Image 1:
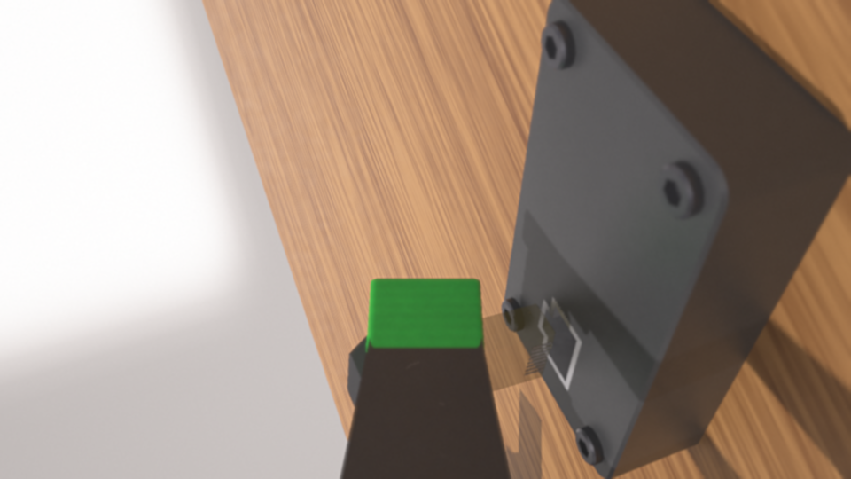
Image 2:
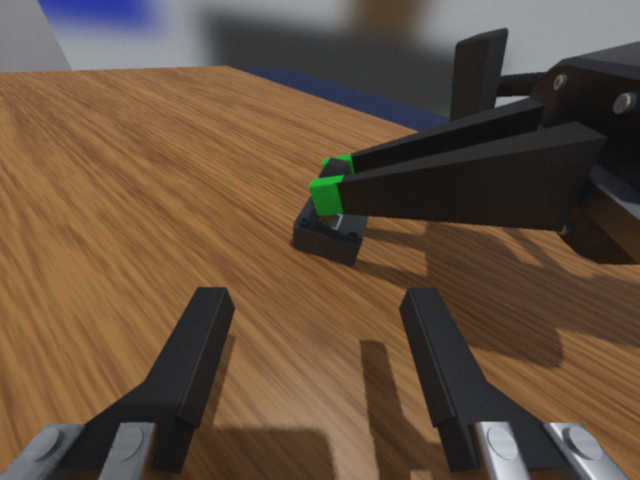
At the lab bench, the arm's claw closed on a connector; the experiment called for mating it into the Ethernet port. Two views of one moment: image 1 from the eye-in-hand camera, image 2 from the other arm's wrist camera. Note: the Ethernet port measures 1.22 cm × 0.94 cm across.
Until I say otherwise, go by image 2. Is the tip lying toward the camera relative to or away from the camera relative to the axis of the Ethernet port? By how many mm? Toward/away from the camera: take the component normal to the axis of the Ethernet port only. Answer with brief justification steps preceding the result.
Image 2: tip at (326, 218), Ethernet port at (332, 220)
Image 1: tip at (540, 340), Ethernet port at (560, 344)
Let g be the gap along the axis, d the offset away from image 2's camera, and s the offset to the right in image 2
s ≈ -3.6 mm
In image 2 it looks 0.1 mm out along the axis: 0.79 g + 0.62 d + 0.01 s = 0.1
In image 1 it looks 3.0 mm out along the axis: 0.93 g - 0.3 d - 0.22 s = 3.0
Solving: g = 1.7 mm, d = -2.0 mm
Answer: toward, 2.0 mm
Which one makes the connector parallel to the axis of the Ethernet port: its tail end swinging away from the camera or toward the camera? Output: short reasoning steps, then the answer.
If it were straight, the connector would be seen about 52° from end-on
It's seen about 58° from end-on
Its tail end leans 58 - 52 = 6° away from the camera, so its tip points toward the camera
Answer: toward
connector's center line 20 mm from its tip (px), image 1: (430, 371)
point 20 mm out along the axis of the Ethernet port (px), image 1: (448, 383)
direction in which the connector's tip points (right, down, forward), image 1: [0.92, -0.20, 0.34]
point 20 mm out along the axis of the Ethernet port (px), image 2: (338, 190)
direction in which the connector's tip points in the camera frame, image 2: [-0.15, 0.78, 0.61]
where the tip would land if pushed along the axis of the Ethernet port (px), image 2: (325, 220)
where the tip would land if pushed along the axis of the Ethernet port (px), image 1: (549, 337)
